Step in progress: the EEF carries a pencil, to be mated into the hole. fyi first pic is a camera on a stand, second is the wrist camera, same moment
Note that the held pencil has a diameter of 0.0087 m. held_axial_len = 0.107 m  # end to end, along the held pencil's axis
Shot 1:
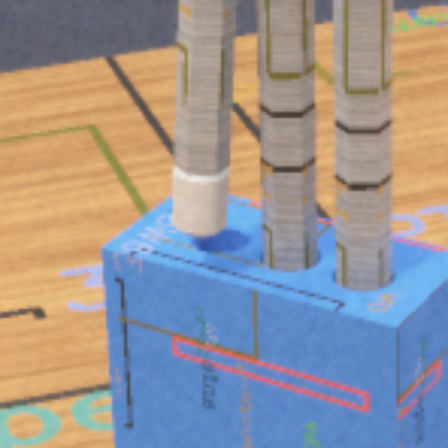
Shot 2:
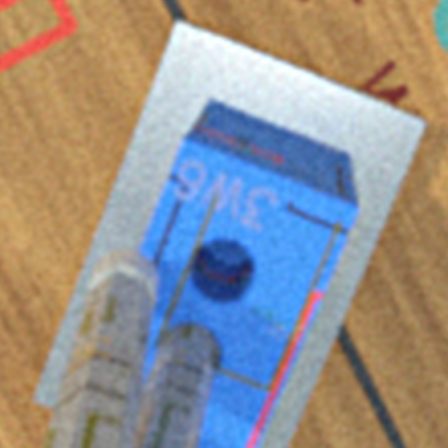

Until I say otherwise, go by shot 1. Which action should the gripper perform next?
Swing the pencil's tail end 4° left and 3° to the near side, pivoting on its leading end. Move the pencil 3.3 mm right and 12.0 mm to the far side. Then guide it straight in.
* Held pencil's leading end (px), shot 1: x=199, y=228
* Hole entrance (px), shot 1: x=220, y=238
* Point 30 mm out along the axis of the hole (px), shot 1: x=213, y=69
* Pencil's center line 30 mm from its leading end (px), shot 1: x=206, y=47
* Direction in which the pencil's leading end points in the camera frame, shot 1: [0.00, 0.92, 0.40]
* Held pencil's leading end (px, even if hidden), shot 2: x=126, y=277
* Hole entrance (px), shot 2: x=222, y=271
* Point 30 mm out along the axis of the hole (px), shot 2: x=206, y=328
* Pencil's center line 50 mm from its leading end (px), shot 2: x=95, y=421
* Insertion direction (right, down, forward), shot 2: [0.07, -0.18, 0.98]
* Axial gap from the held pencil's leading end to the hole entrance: 8.3 mm
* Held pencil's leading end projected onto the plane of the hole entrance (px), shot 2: x=133, y=264
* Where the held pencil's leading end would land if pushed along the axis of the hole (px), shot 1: x=201, y=274

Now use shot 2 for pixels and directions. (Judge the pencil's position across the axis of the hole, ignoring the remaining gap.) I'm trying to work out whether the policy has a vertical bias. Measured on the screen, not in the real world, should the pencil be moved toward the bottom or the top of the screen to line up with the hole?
Bottom

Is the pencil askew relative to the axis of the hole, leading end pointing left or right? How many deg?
Left, 4°

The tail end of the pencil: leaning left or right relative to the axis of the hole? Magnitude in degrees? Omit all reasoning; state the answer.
Right, 4°

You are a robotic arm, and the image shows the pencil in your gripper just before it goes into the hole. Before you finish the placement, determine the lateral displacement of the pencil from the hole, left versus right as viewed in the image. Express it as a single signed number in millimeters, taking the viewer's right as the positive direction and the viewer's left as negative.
-12.4 mm

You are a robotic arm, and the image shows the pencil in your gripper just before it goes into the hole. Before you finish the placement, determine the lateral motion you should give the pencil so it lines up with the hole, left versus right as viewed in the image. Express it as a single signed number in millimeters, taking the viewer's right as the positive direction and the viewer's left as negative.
+12.4 mm
